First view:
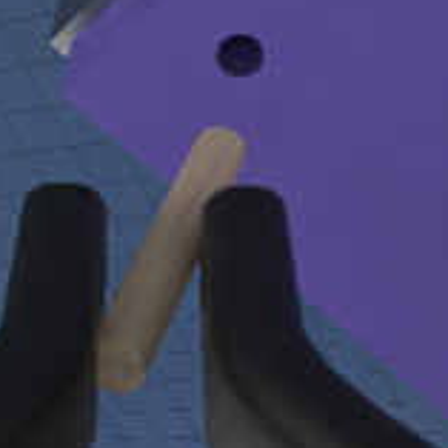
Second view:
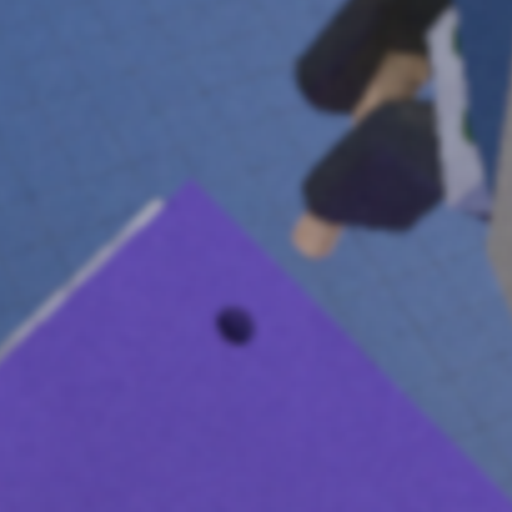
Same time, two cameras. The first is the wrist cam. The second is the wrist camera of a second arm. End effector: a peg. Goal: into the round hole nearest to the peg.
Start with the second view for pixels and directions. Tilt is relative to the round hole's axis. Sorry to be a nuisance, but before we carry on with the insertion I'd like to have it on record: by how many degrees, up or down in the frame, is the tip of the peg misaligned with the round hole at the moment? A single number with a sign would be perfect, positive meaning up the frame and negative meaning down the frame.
-15°
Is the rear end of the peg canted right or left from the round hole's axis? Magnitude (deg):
0°
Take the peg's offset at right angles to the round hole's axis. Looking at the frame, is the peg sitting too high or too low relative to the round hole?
Too high
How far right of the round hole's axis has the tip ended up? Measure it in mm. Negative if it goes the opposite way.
2
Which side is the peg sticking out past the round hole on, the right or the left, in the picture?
right
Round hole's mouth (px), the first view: (240, 55)
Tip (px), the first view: (221, 149)
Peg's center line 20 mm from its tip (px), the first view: (159, 273)
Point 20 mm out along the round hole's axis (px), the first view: (248, 147)
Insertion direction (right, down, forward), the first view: [0.01, -0.45, 0.89]
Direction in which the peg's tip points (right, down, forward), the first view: [0.28, -0.44, 0.85]
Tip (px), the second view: (312, 241)
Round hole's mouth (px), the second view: (235, 325)
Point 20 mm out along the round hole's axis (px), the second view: (293, 270)
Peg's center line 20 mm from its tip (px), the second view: (371, 133)
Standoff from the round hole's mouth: 23 mm
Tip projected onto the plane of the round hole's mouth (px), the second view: (245, 306)
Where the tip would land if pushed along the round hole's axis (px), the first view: (215, 43)
